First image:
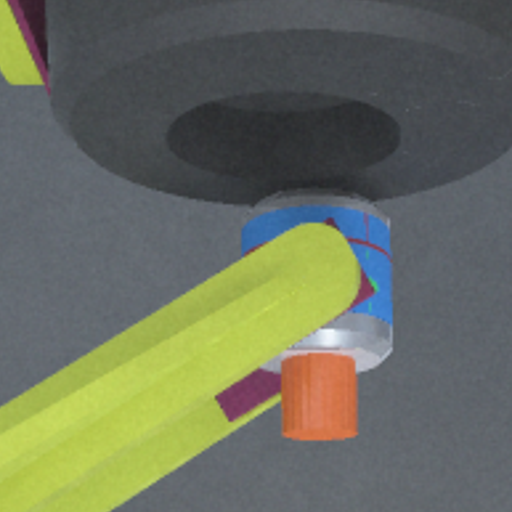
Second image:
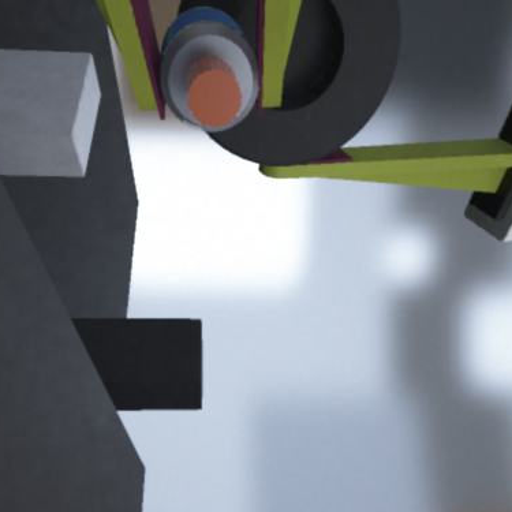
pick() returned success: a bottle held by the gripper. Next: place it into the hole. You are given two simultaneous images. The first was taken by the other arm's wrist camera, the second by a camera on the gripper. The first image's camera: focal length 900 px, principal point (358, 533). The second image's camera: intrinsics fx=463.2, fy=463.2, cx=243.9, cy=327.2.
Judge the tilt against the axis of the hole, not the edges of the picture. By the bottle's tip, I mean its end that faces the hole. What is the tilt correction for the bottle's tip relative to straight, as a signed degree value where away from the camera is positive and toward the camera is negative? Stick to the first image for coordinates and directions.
-6°
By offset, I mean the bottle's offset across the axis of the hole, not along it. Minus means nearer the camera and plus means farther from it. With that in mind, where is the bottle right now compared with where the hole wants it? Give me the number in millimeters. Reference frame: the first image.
+23 mm
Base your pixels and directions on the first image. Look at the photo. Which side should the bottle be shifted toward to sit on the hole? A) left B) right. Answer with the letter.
A
